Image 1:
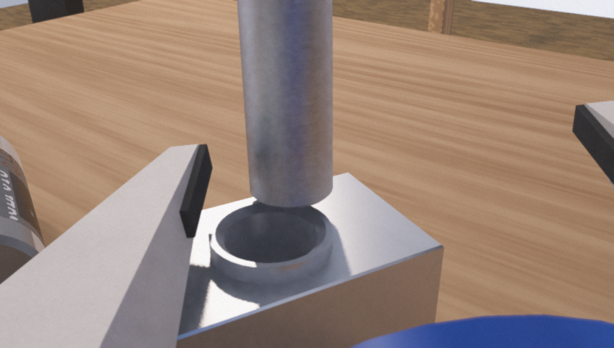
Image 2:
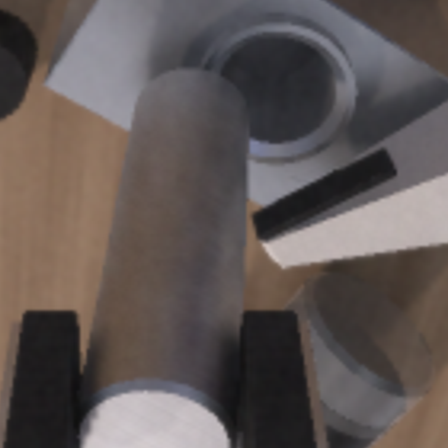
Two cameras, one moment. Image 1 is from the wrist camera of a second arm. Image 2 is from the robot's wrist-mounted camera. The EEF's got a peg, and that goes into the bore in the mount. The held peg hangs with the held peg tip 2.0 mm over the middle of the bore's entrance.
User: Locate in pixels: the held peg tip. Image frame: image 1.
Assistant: (291, 191)
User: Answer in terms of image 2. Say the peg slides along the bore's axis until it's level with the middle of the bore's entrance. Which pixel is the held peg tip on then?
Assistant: (192, 111)
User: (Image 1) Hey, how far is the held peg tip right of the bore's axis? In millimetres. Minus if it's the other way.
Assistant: 5.6
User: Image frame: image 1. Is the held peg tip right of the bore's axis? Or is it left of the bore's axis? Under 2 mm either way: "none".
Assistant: right
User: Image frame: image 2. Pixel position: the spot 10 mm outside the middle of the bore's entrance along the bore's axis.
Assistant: (279, 121)
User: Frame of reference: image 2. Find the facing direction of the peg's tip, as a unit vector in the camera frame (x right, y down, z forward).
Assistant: [0.08, -0.66, 0.75]
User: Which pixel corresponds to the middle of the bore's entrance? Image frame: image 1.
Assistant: (270, 229)
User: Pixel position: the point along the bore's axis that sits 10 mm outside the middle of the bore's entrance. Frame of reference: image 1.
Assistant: (269, 194)
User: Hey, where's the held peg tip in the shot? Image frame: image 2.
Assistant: (192, 116)
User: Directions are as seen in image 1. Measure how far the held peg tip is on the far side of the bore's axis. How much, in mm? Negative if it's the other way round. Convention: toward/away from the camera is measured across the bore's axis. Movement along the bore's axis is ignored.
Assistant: 15.4
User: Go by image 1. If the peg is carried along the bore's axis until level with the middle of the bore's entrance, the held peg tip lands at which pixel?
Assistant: (291, 197)
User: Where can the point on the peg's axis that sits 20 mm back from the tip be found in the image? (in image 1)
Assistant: (289, 119)
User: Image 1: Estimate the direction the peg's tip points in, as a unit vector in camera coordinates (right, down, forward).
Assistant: [0.02, 0.91, 0.42]
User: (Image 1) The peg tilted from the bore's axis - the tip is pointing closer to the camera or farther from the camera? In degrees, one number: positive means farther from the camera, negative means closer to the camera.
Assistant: -3
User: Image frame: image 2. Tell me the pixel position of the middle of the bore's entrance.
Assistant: (276, 96)
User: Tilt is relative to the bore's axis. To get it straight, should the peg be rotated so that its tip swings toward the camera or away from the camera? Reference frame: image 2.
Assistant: Away from the camera
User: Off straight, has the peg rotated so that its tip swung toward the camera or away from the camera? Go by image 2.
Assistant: Toward the camera
